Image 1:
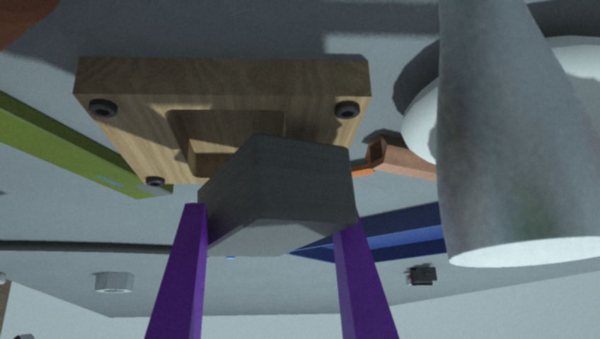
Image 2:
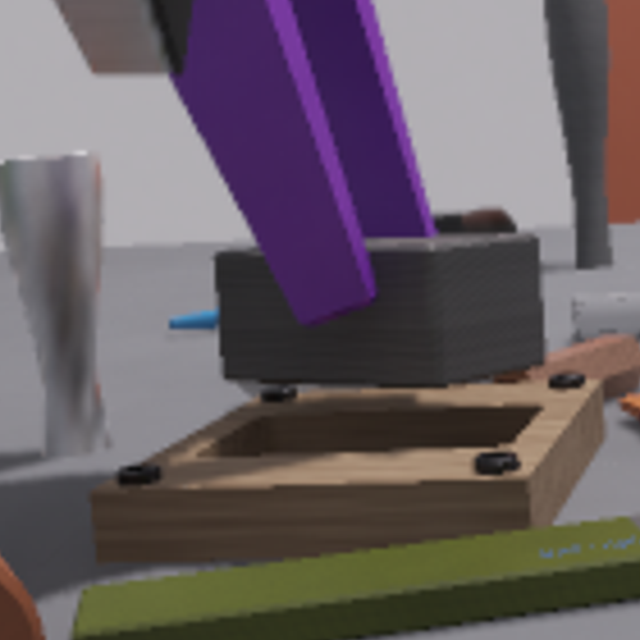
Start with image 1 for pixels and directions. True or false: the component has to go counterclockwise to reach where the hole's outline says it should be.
True.
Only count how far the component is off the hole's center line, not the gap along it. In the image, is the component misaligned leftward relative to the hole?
No
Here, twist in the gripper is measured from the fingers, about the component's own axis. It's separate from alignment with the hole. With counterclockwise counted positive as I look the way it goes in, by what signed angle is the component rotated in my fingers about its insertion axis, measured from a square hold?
-25°
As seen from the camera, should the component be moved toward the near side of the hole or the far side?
far
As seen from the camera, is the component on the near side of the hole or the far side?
near
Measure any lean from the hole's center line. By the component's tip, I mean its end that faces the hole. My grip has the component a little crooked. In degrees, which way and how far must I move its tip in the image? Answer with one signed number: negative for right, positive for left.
-3°
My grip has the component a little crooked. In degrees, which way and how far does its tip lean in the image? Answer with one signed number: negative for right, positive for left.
3°
